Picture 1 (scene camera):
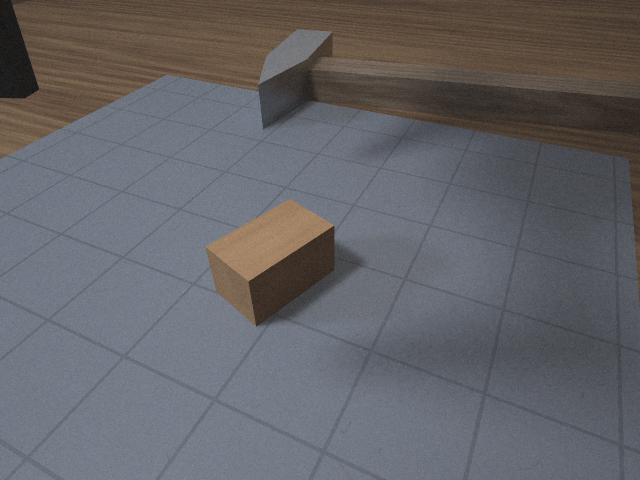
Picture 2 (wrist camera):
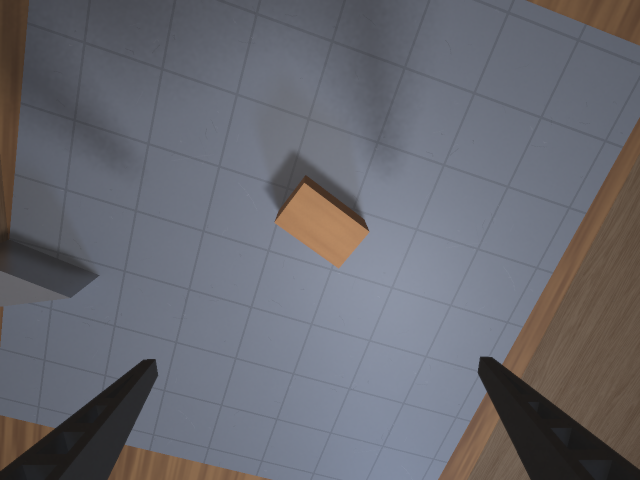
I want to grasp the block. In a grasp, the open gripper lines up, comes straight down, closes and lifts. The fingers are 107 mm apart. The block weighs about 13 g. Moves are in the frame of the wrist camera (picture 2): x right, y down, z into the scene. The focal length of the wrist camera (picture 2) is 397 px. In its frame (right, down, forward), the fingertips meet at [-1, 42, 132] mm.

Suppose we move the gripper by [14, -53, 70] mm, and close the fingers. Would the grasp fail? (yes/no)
no

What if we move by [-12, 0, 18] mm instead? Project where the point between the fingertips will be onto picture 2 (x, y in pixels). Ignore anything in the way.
[287, 350]

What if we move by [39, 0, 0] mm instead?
[436, 366]
